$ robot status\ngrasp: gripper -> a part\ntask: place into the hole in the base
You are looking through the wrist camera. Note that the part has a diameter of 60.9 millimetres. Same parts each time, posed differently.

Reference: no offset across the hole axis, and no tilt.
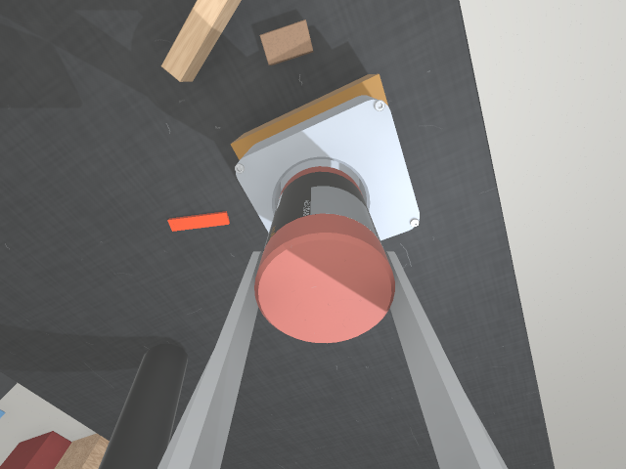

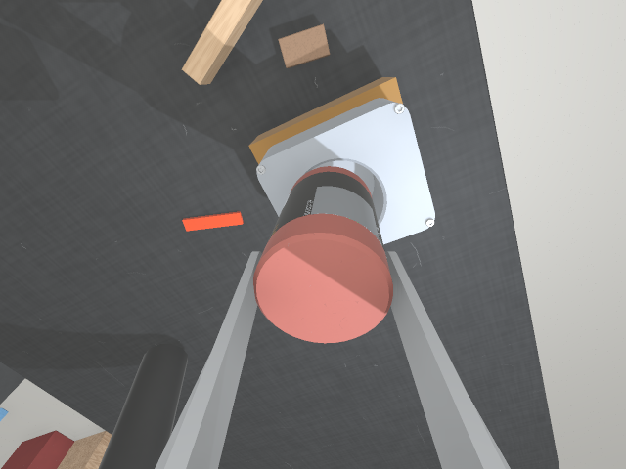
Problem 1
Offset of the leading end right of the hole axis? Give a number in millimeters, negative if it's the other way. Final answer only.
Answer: -6.6

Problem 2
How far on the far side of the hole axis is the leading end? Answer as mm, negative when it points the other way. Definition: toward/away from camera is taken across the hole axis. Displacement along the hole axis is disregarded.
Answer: -3.4

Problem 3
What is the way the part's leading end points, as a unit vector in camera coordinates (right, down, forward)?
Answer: [0.08, -0.48, 0.87]

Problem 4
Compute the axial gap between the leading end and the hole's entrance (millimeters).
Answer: 6.7

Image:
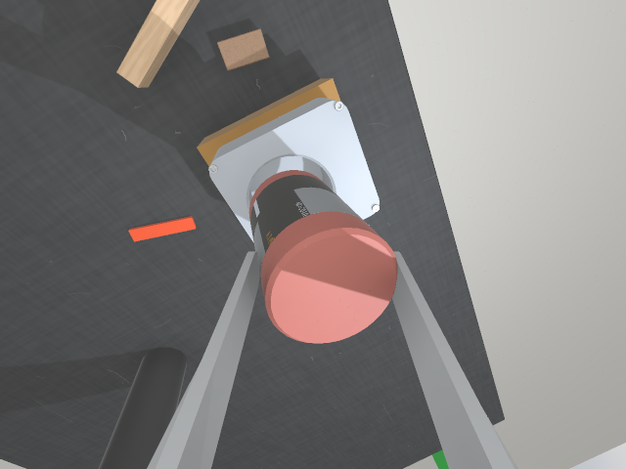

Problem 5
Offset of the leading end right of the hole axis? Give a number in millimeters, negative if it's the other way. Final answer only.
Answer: -3.1

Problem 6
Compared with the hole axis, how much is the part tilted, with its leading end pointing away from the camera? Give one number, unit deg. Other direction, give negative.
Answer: 0.0

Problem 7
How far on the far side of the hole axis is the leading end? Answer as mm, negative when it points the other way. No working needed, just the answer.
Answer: -0.9

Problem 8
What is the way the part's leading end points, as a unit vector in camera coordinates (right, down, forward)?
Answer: [-0.27, -0.43, 0.86]

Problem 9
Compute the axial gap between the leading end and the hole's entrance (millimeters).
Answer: 23.1

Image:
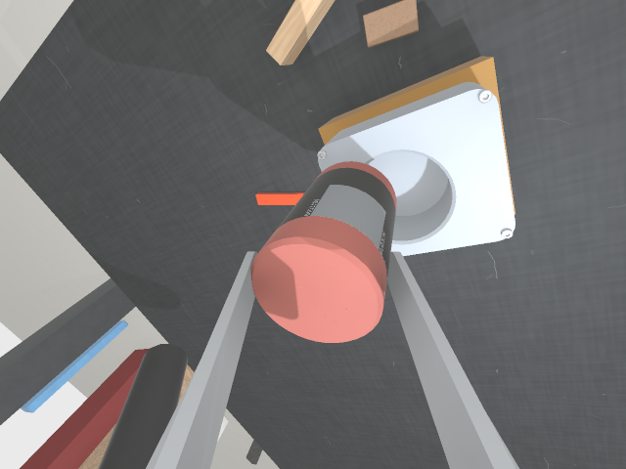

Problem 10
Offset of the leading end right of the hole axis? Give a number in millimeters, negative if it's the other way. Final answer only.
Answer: -30.4

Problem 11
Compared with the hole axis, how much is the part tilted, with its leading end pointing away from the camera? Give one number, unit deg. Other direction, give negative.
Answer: -0.2

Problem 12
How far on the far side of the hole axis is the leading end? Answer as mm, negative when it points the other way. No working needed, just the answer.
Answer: 8.0

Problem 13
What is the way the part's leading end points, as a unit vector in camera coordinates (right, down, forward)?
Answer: [0.28, -0.52, 0.81]

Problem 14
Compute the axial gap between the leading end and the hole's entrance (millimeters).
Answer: 7.1

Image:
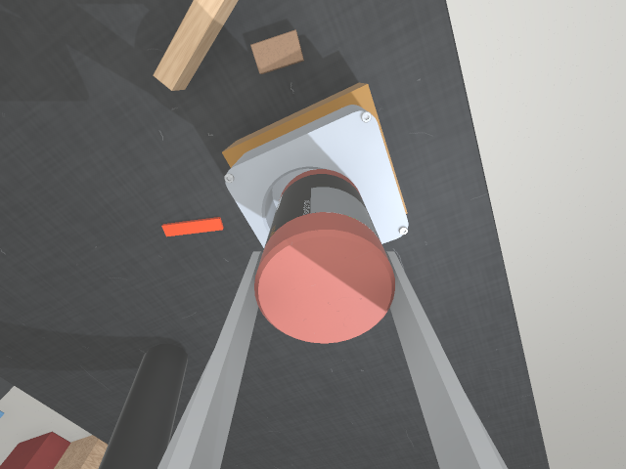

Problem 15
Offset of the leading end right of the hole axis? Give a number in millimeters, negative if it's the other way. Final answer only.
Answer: 7.5

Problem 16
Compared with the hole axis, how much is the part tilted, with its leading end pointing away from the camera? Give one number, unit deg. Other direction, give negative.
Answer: 1.8

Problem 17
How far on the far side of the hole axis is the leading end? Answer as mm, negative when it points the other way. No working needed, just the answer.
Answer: -4.3

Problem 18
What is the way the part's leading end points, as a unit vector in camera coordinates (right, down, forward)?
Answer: [0.00, -0.45, 0.89]

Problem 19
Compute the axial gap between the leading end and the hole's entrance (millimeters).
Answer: 1.1

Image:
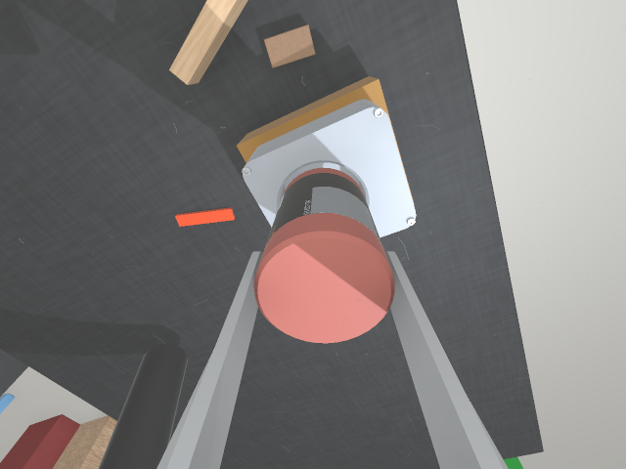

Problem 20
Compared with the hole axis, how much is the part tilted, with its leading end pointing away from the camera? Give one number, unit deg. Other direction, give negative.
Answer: 3.3

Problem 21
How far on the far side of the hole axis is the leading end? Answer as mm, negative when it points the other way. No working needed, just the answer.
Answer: -4.5

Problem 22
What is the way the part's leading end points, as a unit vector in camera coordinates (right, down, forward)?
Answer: [0.02, -0.46, 0.89]

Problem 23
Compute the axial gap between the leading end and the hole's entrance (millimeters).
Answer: 13.7

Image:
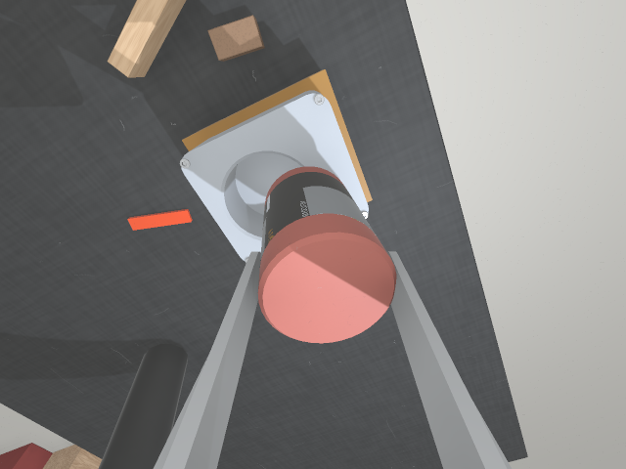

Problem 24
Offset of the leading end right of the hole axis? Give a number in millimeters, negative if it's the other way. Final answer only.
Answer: 27.3

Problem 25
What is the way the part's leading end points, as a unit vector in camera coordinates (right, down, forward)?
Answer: [-0.12, -0.48, 0.87]

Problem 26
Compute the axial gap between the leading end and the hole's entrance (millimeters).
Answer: 7.1

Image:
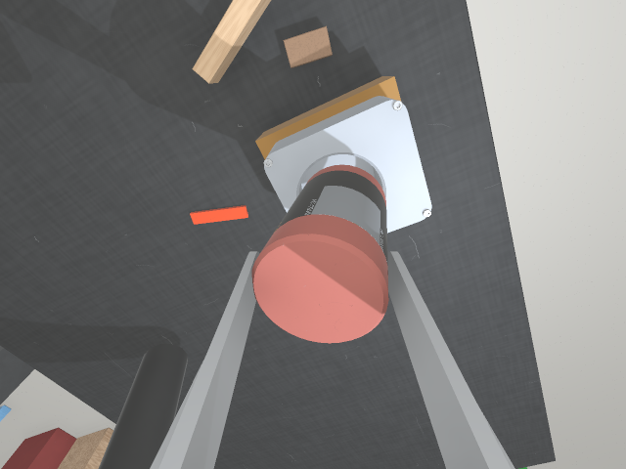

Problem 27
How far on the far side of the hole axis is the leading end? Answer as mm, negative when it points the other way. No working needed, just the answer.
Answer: -3.2

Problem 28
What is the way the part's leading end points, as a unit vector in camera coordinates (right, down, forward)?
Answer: [0.20, -0.49, 0.85]

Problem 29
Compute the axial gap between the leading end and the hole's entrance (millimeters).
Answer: 23.6
